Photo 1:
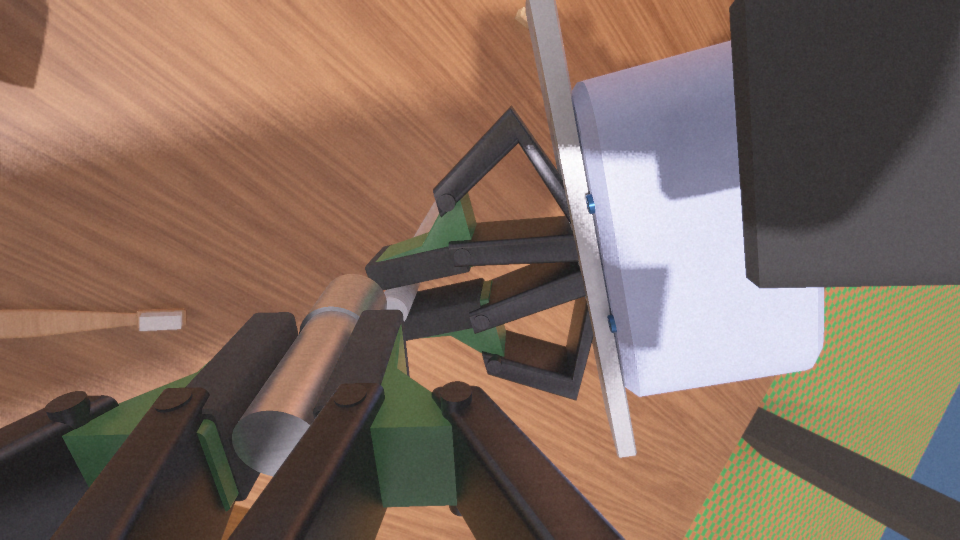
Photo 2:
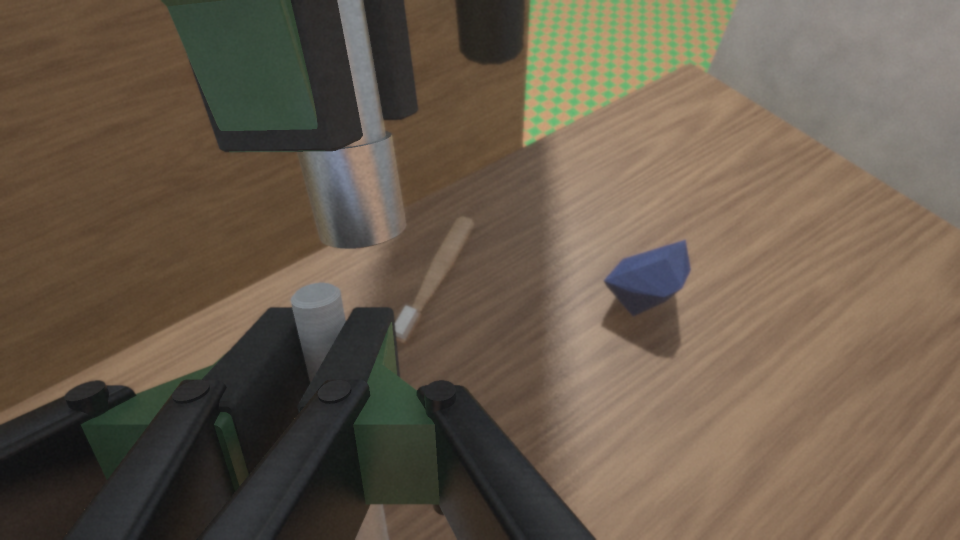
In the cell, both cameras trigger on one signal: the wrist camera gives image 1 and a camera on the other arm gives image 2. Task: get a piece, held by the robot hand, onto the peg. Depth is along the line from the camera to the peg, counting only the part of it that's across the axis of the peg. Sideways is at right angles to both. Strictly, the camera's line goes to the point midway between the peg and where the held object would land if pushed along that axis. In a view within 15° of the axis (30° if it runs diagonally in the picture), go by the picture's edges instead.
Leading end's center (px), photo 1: [355, 301]
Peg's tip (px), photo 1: [391, 313]
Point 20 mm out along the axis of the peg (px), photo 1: [372, 351]
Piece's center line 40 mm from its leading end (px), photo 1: [292, 417]
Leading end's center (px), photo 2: [364, 231]
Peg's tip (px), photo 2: [315, 291]
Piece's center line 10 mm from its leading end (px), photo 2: [352, 177]
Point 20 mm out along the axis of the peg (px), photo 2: [293, 187]
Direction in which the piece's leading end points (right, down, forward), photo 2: [0.06, 0.88, 0.47]
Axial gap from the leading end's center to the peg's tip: 11 mm
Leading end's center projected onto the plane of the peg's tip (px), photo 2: [371, 282]
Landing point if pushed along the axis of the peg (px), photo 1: [367, 284]

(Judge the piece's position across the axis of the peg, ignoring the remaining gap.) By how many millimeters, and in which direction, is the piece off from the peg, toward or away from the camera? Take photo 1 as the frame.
4 mm toward the camera

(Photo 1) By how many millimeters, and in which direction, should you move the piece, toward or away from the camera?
4 mm away from the camera

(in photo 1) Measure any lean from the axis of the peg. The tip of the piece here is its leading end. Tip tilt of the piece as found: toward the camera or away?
As found, the tip is tilted 2° toward the camera.

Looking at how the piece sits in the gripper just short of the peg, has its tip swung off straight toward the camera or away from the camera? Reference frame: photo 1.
Its tip has swung 2° toward the camera.

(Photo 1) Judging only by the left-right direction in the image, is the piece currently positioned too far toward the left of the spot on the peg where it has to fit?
Yes

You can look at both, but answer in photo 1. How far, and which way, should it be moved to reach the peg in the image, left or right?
9 mm right

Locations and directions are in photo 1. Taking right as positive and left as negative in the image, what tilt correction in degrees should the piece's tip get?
3°

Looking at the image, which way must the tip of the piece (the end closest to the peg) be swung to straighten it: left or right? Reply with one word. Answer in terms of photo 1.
right

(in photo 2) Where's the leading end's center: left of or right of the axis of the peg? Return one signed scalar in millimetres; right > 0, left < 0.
10

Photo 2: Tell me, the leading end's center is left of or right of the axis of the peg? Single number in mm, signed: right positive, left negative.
10

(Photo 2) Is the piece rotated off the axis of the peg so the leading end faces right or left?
Right

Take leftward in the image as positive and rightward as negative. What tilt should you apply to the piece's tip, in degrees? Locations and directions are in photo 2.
4°
